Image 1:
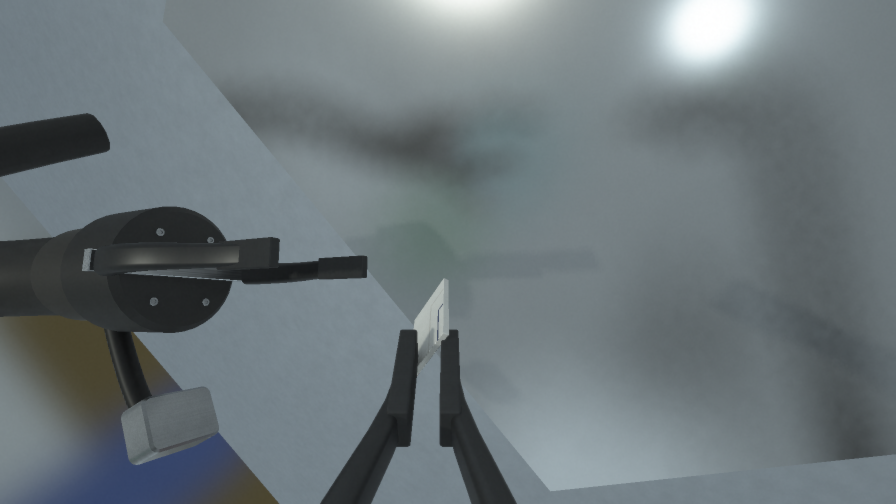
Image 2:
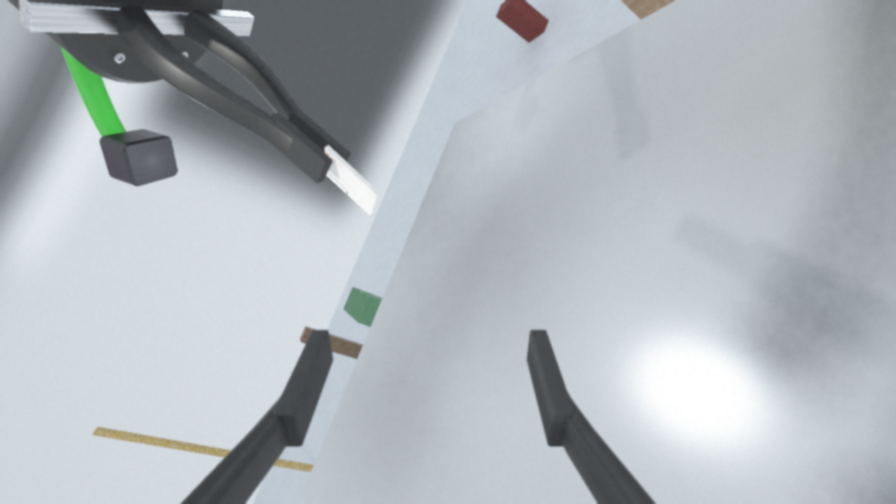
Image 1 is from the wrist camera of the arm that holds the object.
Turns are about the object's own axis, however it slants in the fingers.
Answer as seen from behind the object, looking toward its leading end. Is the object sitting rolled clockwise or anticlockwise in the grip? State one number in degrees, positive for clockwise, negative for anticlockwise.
31
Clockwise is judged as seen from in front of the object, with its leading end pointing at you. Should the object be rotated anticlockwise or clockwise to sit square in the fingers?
clockwise
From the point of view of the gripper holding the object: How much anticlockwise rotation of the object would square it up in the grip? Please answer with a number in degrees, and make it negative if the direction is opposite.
31
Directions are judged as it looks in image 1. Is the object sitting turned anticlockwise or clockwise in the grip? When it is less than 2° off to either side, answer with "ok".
clockwise
